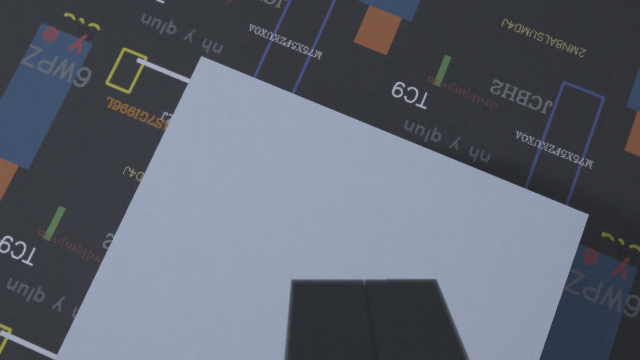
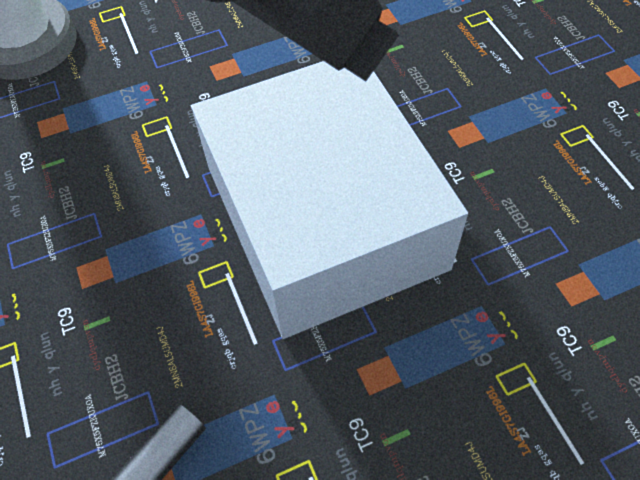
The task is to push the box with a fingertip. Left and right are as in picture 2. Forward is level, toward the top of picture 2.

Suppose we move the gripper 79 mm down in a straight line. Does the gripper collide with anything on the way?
No.
